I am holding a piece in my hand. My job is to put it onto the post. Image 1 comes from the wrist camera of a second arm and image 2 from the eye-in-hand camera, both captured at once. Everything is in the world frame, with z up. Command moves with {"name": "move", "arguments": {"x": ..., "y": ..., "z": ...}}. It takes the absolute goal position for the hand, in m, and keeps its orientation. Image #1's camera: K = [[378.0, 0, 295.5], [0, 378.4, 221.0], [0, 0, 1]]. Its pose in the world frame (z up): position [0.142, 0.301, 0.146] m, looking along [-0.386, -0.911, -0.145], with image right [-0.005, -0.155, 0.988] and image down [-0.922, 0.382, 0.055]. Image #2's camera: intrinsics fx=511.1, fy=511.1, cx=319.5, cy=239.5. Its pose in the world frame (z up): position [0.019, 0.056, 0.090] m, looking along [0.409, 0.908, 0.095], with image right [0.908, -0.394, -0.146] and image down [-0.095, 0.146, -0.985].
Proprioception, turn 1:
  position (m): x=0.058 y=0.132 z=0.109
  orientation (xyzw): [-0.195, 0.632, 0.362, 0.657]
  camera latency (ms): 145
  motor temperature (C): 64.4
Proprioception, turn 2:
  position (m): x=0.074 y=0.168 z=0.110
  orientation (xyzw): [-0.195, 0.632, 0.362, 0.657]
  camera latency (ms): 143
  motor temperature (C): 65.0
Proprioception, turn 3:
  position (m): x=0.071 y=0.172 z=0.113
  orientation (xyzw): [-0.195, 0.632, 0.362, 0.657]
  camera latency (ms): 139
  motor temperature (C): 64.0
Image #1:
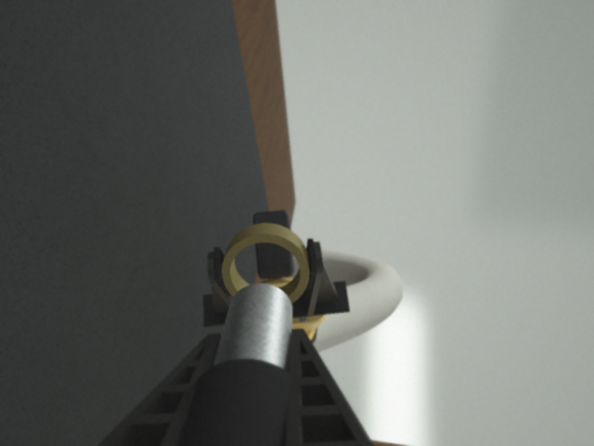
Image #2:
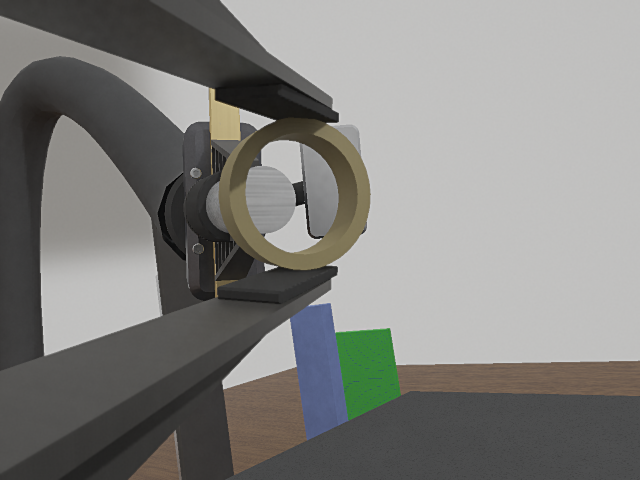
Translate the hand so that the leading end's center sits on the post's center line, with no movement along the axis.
{"name": "move", "arguments": {"x": 0.074, "y": 0.172, "z": 0.114}}
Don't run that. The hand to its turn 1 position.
{"name": "move", "arguments": {"x": 0.058, "y": 0.132, "z": 0.109}}
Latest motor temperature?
64.0 C
